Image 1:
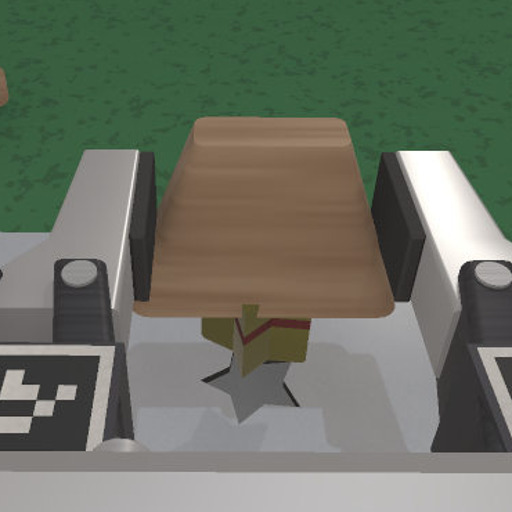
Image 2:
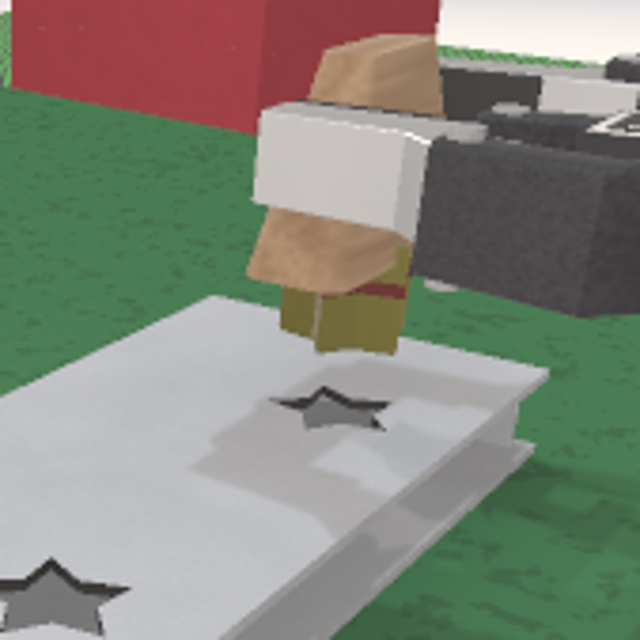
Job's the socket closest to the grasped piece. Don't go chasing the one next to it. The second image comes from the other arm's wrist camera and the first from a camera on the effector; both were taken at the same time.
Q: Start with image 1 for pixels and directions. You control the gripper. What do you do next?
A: It's lined up and straight, so slide it straight in.
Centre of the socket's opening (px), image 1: (253, 380)
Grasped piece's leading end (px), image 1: (256, 338)
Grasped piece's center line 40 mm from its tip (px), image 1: (268, 177)
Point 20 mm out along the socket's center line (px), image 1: (258, 315)
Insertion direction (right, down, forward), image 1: [0.00, 0.79, 0.62]
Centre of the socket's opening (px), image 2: (335, 409)
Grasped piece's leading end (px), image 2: (344, 337)
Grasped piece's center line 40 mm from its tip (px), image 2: (374, 101)
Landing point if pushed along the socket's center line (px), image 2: (335, 409)
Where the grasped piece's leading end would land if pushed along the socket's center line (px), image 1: (253, 380)
